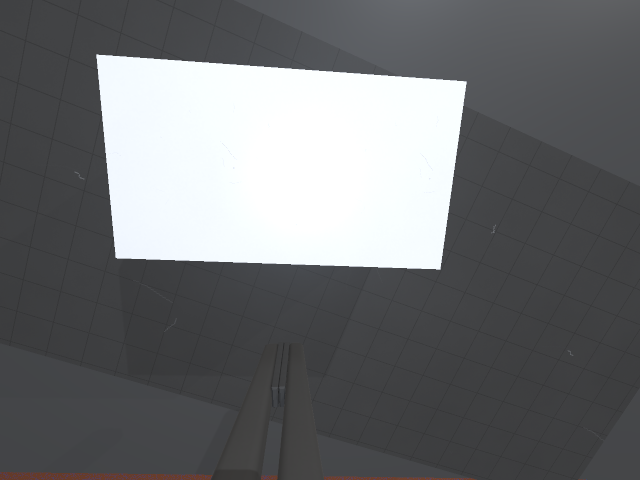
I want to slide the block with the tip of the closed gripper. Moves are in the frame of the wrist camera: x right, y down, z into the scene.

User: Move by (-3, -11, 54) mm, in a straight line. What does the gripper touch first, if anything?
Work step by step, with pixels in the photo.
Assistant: Path of the gripper's tip: (284, 349) to (291, 296)
Height above the table: 62 mm to 7 mm
Nothing is in the way.
Answer: Nothing
